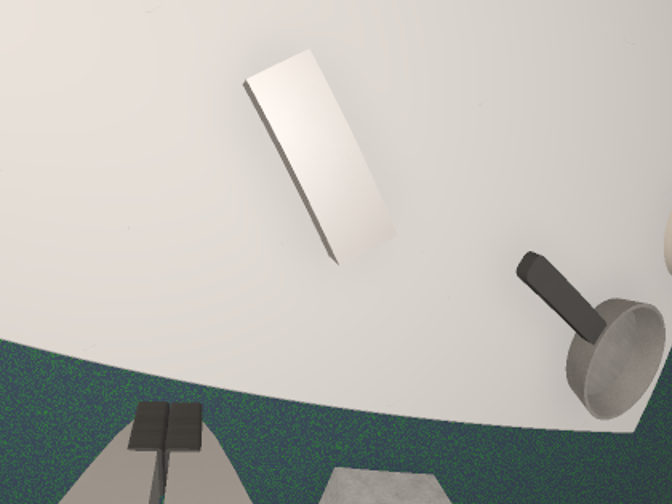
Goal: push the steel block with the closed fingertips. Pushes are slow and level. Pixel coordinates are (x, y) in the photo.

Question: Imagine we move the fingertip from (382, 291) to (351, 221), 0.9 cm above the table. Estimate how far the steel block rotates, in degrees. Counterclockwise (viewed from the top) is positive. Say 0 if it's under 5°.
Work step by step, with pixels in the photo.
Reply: In the photo, it goes mostly up.
The center of mass is at (321, 158).
The push's line passes through the center of mass.
Pushing up, through the center of mass, slides it with almost no turn.
Answer: 0
